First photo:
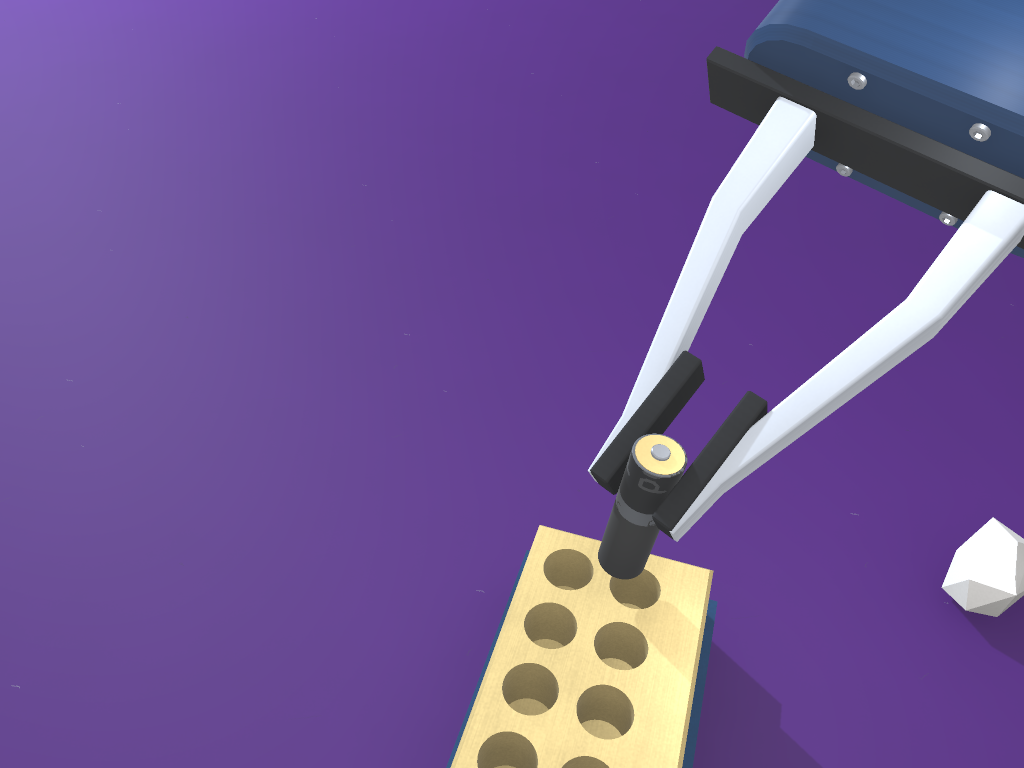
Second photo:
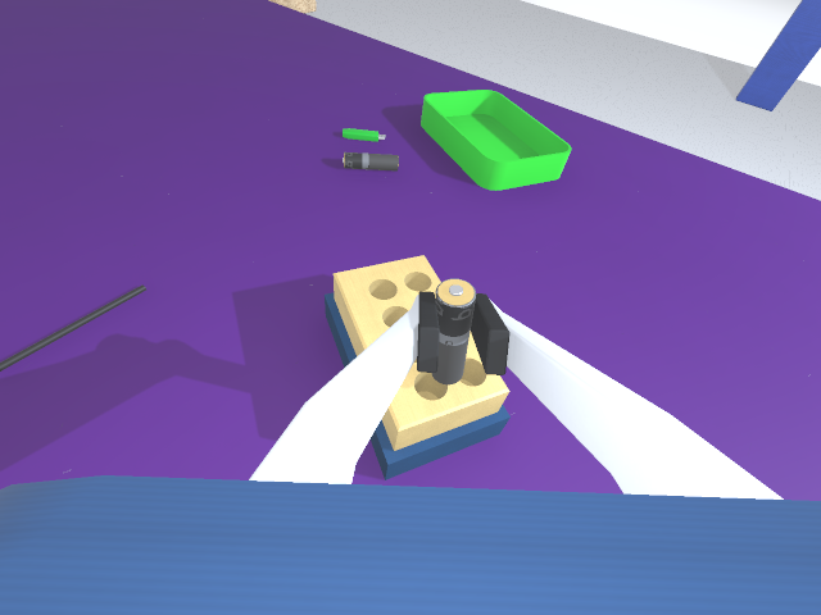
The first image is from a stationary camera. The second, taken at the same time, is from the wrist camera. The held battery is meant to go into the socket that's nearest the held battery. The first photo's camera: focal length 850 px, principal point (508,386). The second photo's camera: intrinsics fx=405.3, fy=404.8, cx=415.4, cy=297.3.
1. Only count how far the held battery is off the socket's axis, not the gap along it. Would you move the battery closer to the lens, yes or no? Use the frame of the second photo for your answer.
Yes

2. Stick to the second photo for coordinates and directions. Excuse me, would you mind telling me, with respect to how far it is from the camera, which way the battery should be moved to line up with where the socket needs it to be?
Nearer the camera

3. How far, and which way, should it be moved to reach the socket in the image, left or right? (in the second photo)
5.0 mm left

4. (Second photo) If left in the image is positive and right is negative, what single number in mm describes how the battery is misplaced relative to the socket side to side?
-5.0 mm
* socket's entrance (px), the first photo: (635,587)
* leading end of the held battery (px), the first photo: (621,558)
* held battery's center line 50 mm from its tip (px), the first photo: (660,454)
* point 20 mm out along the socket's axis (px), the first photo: (644,546)
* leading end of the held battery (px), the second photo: (447,371)
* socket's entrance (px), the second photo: (431,384)
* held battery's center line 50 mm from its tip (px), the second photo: (456,291)
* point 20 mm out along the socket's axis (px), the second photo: (438,360)
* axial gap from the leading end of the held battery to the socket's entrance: 10.2 mm
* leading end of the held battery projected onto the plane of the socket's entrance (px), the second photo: (443,383)
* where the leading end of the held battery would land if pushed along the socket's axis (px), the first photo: (617,579)
